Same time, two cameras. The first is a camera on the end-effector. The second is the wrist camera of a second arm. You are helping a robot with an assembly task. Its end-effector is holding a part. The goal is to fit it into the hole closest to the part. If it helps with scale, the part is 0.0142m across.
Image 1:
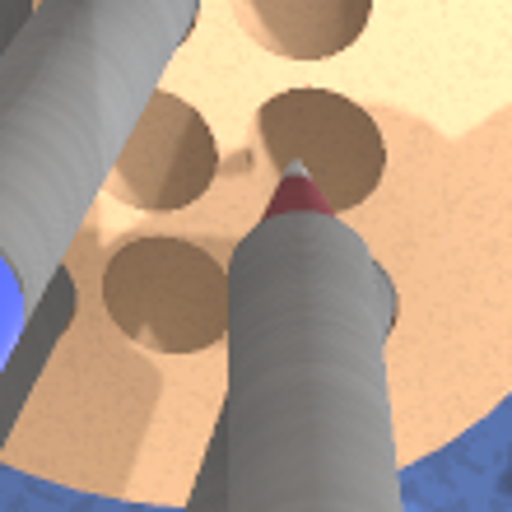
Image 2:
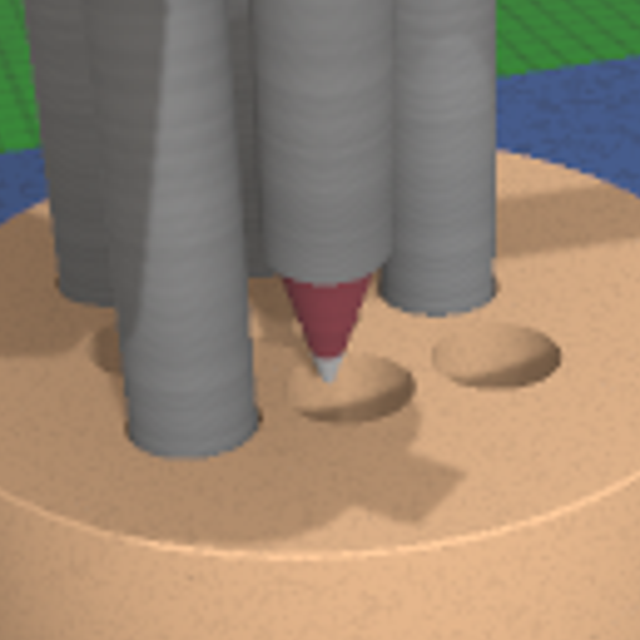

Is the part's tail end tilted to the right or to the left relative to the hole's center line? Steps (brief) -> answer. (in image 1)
Leading end at (294, 166)
50 mm back along its center line: (312, 476)
If it were straight, that would be at (185, 458)
The difference has a component of 125.6 px to the right
At about 12.02 px/mm, that's 125.6 / 12.02 = 10.4 mm
Its tail end leans asin(10.4 / 50) = 12° that way, so its leading end points to the left
Answer: Right

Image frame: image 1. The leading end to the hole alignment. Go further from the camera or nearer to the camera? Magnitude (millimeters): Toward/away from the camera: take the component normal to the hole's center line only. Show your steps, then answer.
Image 1: leading end at (294, 166), hole at (314, 151)
Image 2: leading end at (328, 379), hole at (348, 387)
Let g be the gap along the axis, d the offset away from image 1's camera, and s the offset to the right in image 1
s ≈ -1.4 mm
In image 1 it looks 2.2 mm out along the axis: 0.51 g + 0.86 d + 0.01 s = 2.2
In image 2 it looks 1.1 mm out along the axis: 0.85 g + 0.04 d - 0.52 s = 1.1
Solving: g = 0.3 mm, d = 2.4 mm
Answer: Nearer, 2.4 mm
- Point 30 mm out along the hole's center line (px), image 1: (258, 307)
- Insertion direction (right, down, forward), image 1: [0.19, -0.34, 0.92]
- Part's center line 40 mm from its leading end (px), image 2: (323, 88)
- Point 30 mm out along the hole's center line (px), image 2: (338, 145)
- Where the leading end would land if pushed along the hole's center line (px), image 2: (328, 380)
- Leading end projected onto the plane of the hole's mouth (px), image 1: (295, 165)

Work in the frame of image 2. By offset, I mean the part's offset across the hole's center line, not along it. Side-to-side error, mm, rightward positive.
-2.3 mm

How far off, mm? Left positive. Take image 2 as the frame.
2.3 mm
